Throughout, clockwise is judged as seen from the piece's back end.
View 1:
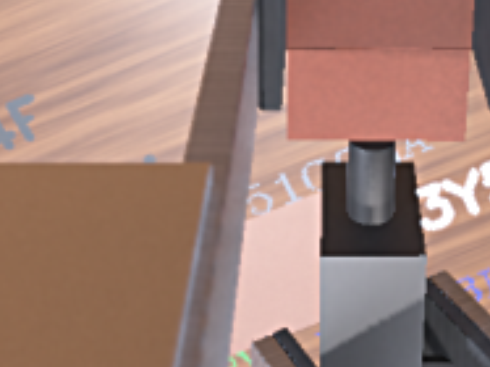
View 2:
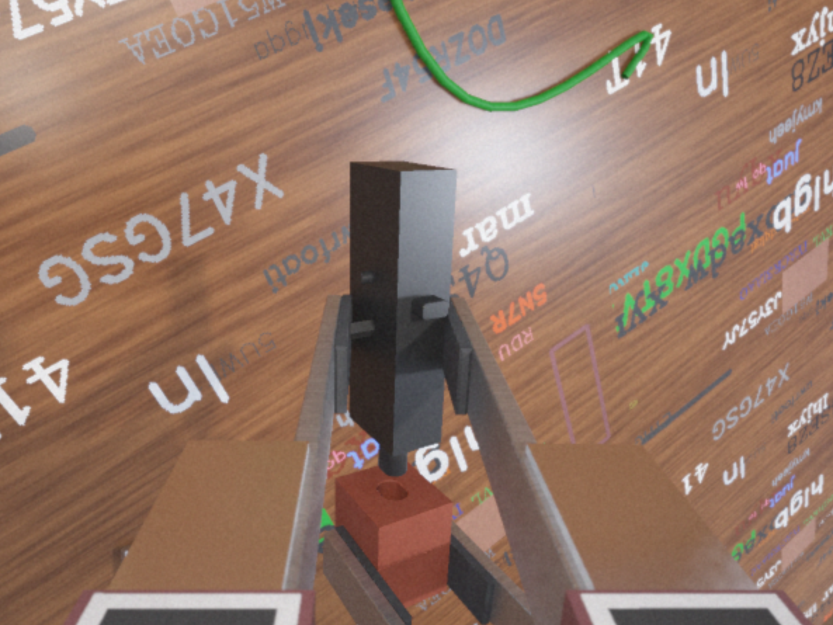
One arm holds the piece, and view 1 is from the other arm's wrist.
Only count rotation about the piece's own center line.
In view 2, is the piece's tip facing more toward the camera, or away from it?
Away
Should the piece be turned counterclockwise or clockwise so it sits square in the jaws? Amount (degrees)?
28.8° clockwise
